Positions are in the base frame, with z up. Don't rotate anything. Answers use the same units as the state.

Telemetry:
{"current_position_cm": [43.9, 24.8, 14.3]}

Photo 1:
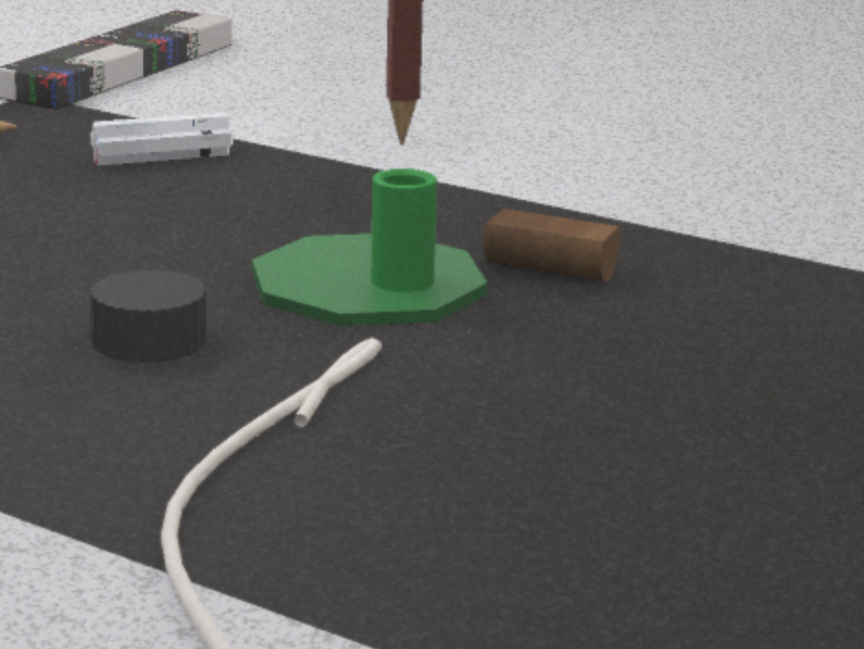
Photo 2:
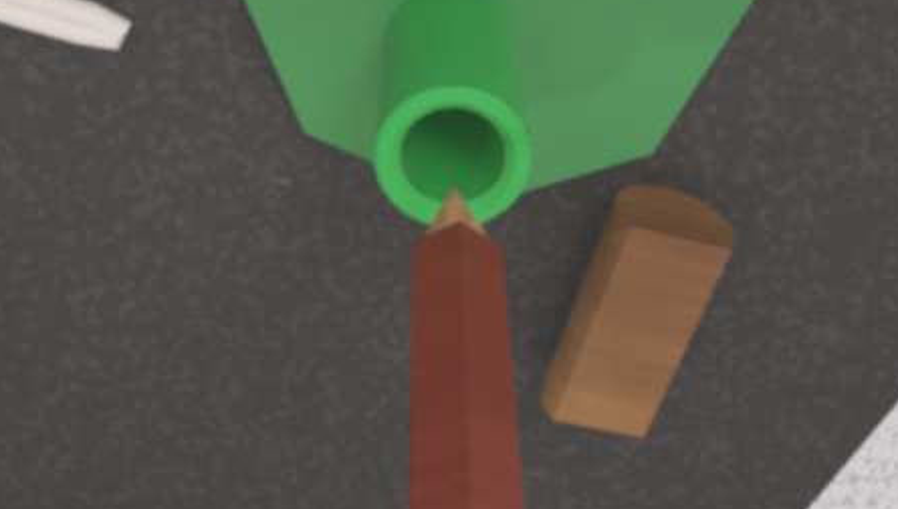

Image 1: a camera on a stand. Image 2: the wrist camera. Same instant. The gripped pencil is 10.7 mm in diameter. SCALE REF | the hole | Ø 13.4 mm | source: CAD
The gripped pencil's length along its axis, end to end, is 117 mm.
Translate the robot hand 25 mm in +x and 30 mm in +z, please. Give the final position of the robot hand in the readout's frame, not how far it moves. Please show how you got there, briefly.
Now at [43.9, 24.8, 14.3]
Move by [2.5, 0.0, 3.0]
x: 43.9 + 2.5 = 46.4
y: 24.8 + 0.0 = 24.8
z: 14.3 + 3.0 = 17.3
So: [46.4, 24.8, 17.3]

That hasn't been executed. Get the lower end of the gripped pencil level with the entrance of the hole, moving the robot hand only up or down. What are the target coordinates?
[43.9, 24.8, 13.3]
